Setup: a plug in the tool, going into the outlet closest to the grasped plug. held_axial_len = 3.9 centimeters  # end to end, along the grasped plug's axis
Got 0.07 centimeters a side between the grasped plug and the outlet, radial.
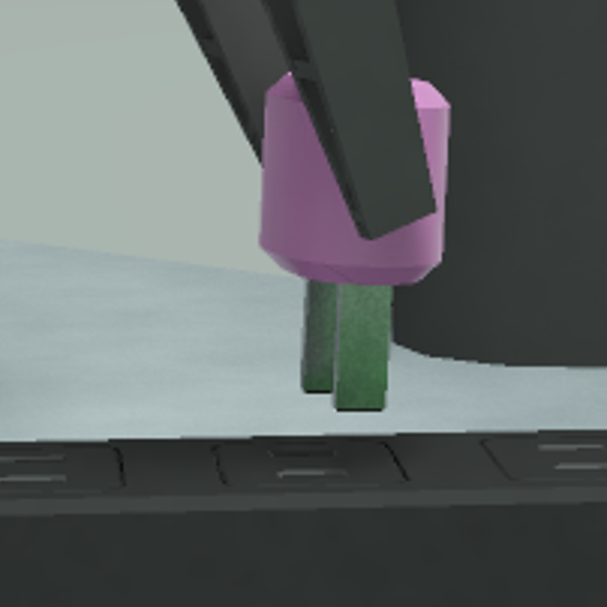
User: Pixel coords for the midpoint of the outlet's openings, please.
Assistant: x=308, y=463
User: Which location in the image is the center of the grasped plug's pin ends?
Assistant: x=342, y=401
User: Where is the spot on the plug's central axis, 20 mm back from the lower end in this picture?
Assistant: x=350, y=238
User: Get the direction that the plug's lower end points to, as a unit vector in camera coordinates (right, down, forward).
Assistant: [-0.05, 1.00, 0.09]
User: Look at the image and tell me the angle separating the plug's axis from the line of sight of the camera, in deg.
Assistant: 81°
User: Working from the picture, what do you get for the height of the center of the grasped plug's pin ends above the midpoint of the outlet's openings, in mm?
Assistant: 8 mm
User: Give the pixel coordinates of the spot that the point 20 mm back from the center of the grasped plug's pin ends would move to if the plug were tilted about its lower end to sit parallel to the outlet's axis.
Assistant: x=341, y=238
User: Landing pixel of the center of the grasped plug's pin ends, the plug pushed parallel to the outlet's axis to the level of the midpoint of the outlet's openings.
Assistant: x=342, y=466
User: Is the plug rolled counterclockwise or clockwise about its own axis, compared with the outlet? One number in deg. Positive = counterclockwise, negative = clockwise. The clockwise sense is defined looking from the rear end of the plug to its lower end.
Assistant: 13
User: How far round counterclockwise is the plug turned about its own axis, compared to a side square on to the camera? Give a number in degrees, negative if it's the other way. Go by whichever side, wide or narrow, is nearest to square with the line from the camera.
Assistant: 19
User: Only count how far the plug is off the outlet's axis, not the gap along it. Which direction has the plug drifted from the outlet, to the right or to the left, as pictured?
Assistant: It has drifted to the right.
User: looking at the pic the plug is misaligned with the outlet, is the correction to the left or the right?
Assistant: to the left
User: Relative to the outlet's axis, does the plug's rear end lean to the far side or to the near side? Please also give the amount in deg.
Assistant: far side, 1°
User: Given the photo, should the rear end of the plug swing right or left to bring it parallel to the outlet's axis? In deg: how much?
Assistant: left, 3°
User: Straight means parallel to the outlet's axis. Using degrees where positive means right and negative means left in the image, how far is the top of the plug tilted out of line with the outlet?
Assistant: 3°
